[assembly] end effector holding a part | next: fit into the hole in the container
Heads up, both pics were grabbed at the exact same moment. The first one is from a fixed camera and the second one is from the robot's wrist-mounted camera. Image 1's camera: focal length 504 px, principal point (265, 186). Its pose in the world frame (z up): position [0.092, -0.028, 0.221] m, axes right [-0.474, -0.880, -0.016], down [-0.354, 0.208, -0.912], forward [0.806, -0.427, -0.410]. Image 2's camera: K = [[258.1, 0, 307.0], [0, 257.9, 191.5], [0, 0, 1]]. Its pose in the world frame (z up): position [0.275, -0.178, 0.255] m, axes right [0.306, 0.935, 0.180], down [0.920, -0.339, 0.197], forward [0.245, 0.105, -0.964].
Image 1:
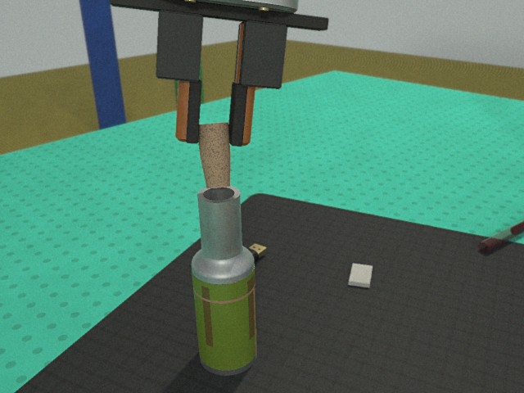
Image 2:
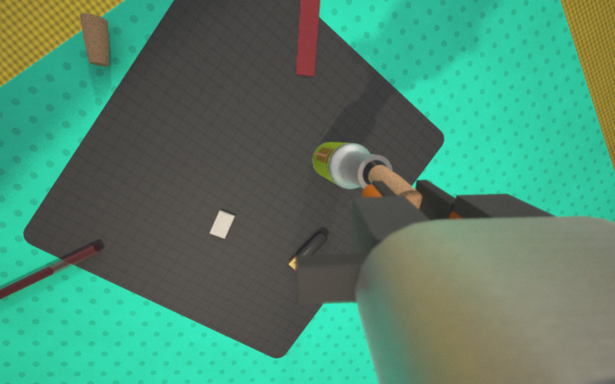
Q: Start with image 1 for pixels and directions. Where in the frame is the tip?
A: (218, 186)
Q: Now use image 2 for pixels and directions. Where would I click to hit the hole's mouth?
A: (375, 173)
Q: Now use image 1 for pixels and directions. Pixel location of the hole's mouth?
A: (218, 193)
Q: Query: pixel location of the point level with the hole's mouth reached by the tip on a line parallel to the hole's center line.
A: (218, 193)
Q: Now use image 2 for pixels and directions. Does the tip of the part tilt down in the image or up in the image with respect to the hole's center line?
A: Up
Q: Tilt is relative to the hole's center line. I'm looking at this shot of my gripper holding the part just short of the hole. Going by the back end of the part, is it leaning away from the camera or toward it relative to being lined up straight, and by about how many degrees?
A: Away from the camera, 7°
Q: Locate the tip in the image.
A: (378, 174)
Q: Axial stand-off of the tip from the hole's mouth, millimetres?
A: 3.8 mm
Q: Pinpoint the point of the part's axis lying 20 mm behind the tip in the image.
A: (393, 191)
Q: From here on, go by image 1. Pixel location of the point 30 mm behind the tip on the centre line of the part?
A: (212, 129)
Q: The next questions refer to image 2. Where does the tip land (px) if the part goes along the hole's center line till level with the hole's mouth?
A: (375, 173)
